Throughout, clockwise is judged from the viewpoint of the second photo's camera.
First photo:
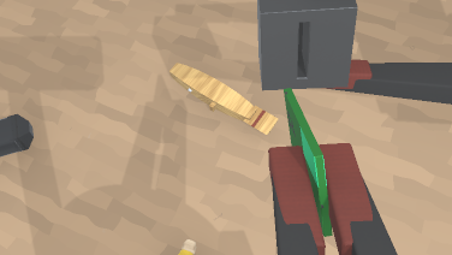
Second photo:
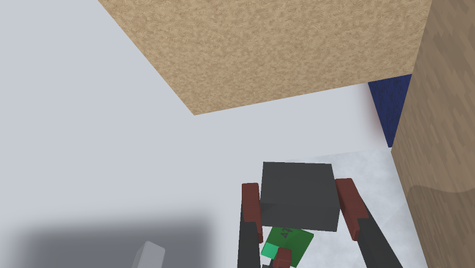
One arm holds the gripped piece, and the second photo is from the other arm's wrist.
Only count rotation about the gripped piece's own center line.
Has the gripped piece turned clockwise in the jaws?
Yes
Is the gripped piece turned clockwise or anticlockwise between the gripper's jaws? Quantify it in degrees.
5 deg clockwise
